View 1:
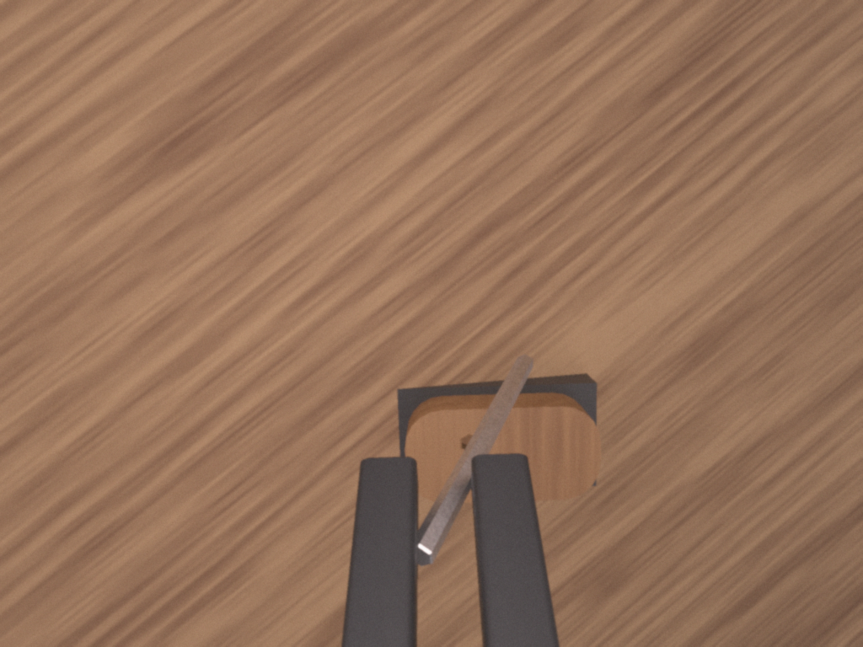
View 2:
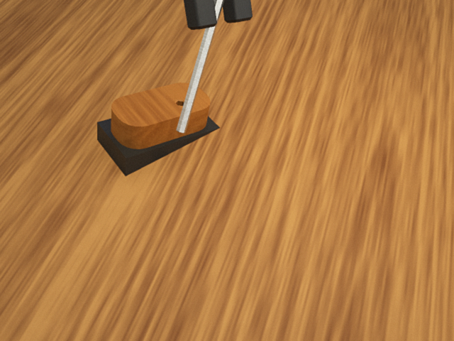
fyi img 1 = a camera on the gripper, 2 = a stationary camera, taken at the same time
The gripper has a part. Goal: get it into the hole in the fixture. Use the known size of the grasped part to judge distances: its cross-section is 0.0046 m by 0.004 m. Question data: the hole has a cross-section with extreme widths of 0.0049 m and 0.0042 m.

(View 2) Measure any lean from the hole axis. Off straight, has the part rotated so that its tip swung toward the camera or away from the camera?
Toward the camera
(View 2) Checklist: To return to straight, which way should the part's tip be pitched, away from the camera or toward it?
The tip should be pitched 25° away from the camera.
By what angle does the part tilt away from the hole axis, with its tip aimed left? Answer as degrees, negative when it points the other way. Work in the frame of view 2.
+8
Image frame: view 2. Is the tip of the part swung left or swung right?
It's swung left.
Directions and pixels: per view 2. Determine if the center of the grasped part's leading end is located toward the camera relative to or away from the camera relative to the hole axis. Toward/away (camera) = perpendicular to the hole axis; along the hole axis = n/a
Toward
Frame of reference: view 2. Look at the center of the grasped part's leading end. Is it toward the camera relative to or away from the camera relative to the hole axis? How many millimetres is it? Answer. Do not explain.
Toward, 26.8 mm
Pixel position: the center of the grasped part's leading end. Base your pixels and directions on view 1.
(525, 361)
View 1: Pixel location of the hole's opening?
(469, 444)
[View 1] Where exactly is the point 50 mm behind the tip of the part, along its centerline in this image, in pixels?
(463, 476)
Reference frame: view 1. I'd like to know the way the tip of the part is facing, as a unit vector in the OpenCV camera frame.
[0.36, -0.38, 0.85]
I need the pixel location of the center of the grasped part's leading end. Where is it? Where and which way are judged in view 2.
(180, 131)
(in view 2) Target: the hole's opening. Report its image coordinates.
(180, 102)
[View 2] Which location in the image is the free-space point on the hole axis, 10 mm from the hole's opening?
(182, 86)
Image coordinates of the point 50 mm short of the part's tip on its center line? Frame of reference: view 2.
(211, 26)
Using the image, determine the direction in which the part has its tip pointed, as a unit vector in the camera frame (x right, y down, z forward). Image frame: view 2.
[-0.30, 0.91, 0.28]
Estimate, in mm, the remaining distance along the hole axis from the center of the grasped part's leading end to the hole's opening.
2.4 mm
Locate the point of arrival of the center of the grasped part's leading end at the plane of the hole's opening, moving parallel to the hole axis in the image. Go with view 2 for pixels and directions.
(180, 135)
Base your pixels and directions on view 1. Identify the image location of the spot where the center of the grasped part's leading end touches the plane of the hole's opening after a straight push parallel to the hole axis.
(524, 359)
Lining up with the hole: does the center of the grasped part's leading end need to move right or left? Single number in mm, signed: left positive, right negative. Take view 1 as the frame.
+20.9
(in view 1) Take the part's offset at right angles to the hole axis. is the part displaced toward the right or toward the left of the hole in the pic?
toward the right
